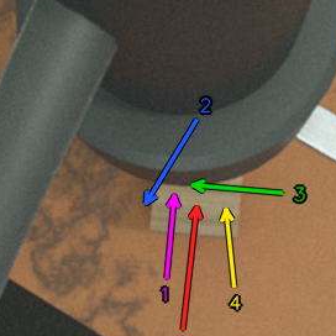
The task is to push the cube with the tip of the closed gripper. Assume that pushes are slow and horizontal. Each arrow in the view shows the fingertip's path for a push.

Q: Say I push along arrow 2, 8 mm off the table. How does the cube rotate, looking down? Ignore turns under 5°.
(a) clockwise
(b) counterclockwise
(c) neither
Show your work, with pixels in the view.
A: The push goes from (196, 120) to (146, 203).
In the view, it goes mostly down.
The center of mass is at (198, 195).
The push's line passes left of the center of mass.
Pushing down, left of the center of mass, turns it counterclockwise.
Answer: b
